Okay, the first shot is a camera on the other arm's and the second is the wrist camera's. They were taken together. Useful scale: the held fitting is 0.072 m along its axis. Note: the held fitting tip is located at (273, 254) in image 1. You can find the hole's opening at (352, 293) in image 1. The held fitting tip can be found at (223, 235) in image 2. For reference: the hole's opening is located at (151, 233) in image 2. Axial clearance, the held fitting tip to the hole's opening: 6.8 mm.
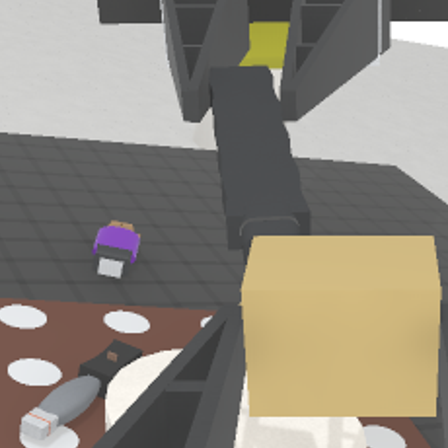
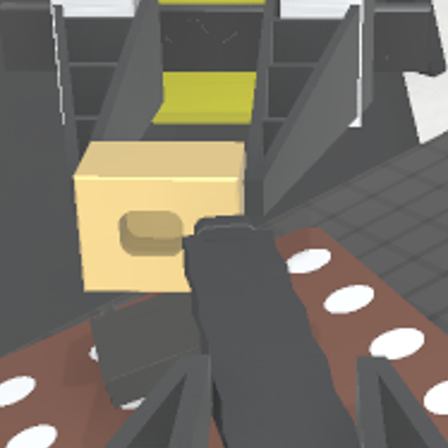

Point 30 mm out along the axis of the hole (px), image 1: (354, 208)
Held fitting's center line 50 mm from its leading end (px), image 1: (247, 121)
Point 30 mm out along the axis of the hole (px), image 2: (122, 326)
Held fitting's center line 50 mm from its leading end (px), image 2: (268, 384)
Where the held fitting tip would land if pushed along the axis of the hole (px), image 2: (226, 217)
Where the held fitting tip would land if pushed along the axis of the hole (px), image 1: (269, 276)
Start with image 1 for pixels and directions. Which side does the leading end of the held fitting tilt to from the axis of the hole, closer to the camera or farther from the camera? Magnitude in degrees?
Farther, 3 deg
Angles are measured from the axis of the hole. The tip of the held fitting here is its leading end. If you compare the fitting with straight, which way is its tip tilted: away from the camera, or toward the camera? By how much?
Away from the camera, 3 degrees
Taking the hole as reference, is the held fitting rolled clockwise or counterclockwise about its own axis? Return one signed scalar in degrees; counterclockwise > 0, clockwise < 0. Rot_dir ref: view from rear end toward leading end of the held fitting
1
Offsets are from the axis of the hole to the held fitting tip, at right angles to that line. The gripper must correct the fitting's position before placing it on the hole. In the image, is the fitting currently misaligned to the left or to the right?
To the left
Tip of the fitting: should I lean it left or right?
Left.
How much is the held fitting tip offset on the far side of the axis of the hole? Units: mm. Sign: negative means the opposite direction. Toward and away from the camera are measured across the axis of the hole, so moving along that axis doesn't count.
-1
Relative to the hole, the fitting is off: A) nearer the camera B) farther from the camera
A
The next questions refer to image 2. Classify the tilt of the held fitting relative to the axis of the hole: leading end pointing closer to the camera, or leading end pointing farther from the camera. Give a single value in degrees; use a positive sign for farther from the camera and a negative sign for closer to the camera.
7
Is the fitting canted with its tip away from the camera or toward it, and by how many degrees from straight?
Tip away from the camera, 7°
